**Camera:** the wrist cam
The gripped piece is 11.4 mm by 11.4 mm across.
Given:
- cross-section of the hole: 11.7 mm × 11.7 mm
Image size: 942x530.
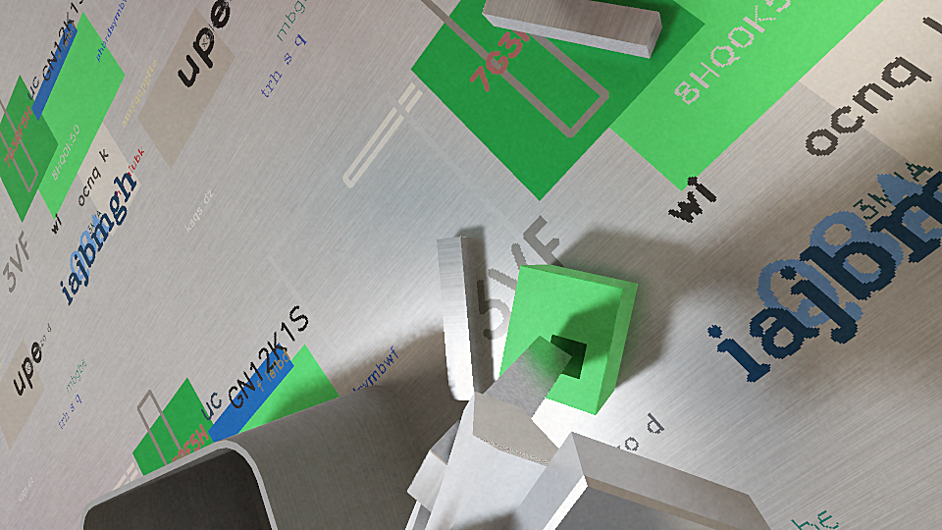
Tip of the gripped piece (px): (546, 360)
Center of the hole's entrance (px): (565, 356)
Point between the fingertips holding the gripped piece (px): (471, 441)
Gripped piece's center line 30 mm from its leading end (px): (512, 402)
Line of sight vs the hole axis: 19 deg
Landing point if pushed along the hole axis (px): (556, 354)
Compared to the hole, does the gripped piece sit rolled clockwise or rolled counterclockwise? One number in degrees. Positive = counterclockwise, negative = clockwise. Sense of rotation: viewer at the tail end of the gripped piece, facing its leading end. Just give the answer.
-20
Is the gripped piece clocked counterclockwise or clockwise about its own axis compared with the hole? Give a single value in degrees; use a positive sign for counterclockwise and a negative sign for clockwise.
-20
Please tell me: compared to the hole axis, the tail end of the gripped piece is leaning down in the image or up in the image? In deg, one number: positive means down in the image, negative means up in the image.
10
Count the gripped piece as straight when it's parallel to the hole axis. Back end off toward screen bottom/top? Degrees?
Toward screen bottom, 10°
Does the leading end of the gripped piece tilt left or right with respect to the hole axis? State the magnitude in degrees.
Left, 1 deg
